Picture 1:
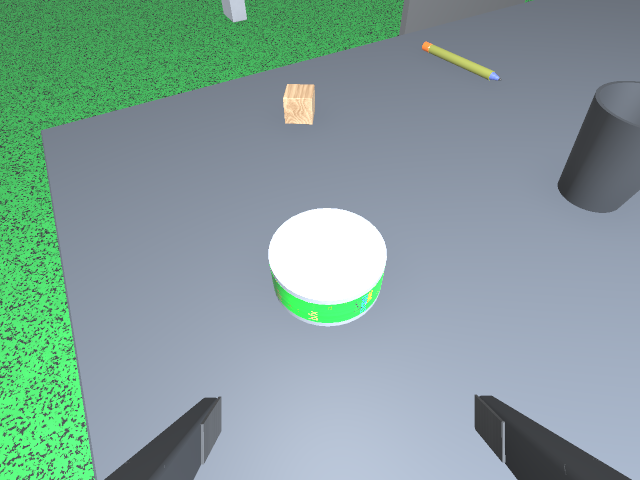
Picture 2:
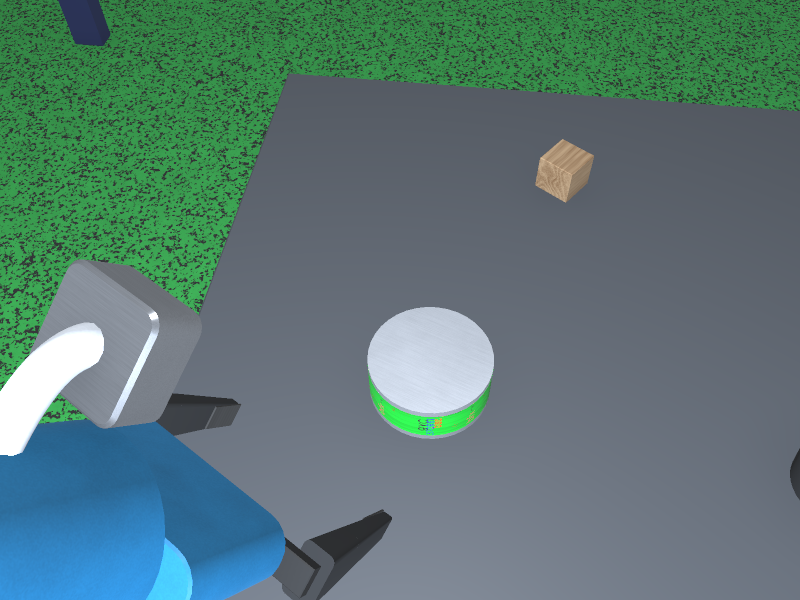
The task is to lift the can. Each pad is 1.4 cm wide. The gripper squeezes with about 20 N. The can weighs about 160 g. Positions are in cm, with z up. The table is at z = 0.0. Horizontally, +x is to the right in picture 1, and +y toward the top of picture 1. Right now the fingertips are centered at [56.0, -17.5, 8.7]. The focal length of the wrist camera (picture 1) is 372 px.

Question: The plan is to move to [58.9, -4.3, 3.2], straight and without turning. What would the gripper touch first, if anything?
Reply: The can
